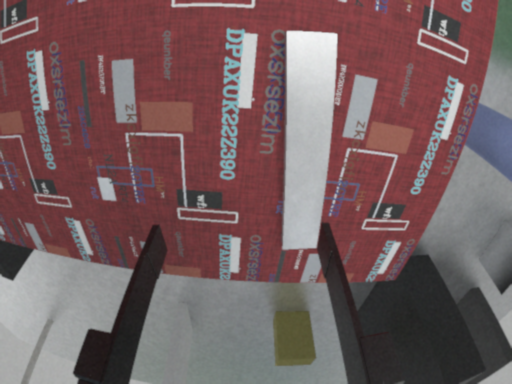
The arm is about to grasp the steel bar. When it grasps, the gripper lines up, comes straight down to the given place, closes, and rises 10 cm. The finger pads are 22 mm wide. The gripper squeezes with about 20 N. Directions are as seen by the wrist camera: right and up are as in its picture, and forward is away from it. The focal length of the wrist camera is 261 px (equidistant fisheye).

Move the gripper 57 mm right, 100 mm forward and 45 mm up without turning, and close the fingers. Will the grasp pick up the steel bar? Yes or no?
Yes

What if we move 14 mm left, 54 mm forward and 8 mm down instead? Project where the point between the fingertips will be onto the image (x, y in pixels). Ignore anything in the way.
[226, 236]

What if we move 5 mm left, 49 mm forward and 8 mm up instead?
[237, 216]

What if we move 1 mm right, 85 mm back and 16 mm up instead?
[224, 233]

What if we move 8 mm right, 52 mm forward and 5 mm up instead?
[254, 220]
